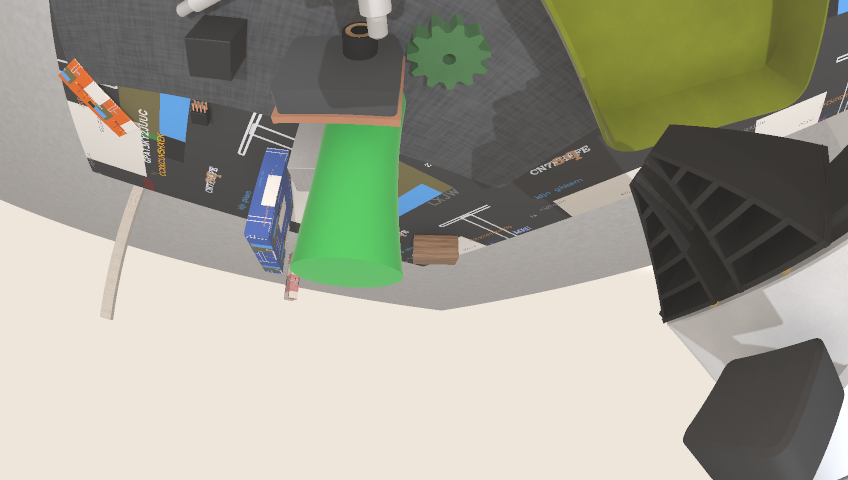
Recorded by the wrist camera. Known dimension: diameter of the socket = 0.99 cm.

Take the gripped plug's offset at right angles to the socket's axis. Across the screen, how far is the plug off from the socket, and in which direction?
9 mm to the right
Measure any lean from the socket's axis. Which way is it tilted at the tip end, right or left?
right
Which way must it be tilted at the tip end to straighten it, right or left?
left
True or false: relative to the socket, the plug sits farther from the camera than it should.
False
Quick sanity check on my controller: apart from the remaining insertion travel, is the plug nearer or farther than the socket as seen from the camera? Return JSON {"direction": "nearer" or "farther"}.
{"direction": "nearer"}
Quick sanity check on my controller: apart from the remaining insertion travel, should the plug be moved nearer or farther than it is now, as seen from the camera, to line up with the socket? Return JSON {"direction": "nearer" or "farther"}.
{"direction": "farther"}
